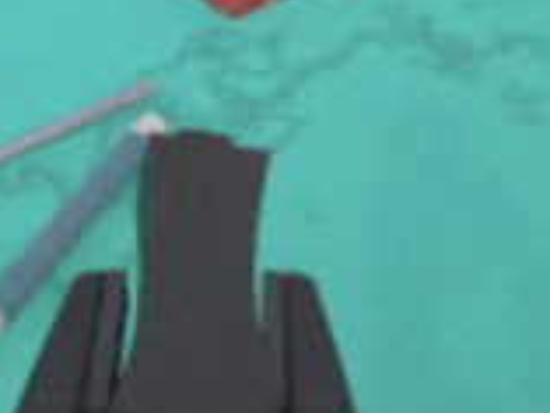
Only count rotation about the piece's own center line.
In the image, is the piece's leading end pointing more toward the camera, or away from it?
Away
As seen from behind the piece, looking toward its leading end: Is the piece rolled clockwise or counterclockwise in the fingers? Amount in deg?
11 degrees clockwise
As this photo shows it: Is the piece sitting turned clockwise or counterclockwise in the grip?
Clockwise
